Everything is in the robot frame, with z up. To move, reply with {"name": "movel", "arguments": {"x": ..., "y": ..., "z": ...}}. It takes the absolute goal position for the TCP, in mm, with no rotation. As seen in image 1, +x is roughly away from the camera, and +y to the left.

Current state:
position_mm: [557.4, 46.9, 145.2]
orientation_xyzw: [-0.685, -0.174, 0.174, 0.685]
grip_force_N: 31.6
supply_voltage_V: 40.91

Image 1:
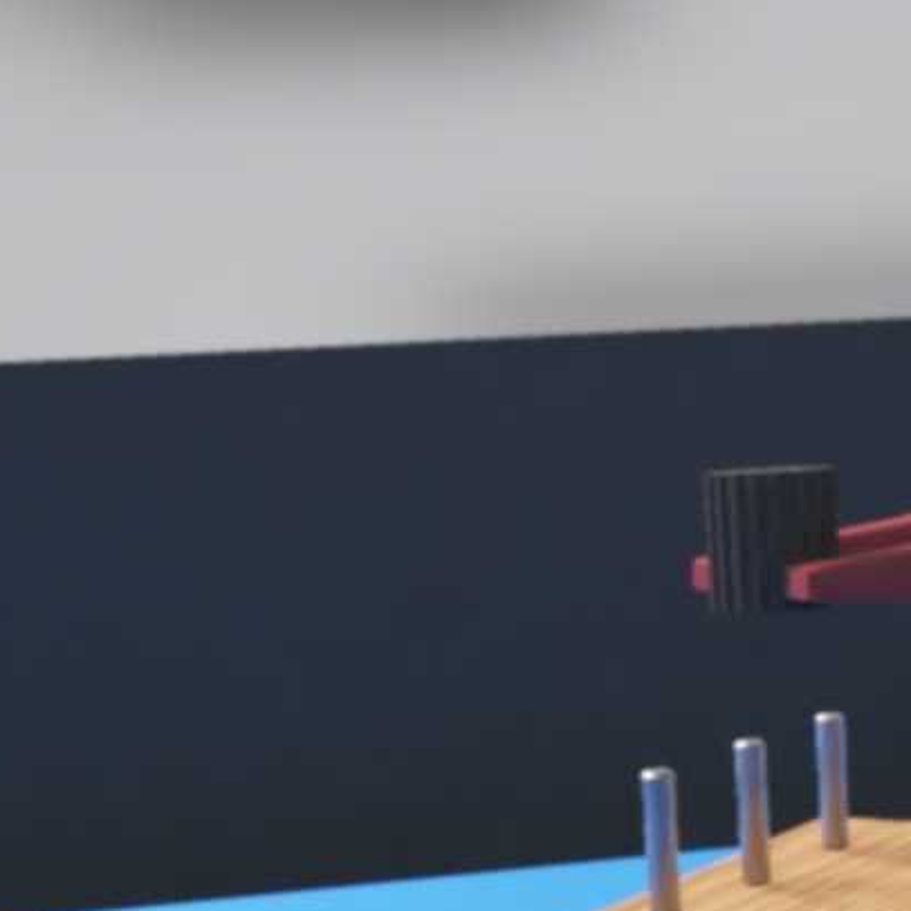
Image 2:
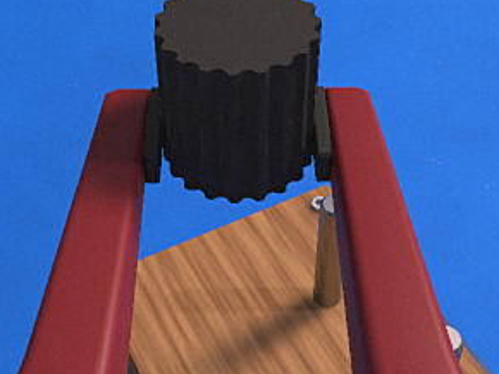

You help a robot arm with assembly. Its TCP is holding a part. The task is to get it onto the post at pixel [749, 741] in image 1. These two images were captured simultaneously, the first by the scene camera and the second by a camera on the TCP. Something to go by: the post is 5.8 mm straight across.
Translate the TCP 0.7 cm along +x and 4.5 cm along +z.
{"name": "movel", "arguments": {"x": 564.4, "y": 46.9, "z": 190.2}}

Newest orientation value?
[-0.685, -0.174, 0.174, 0.685]
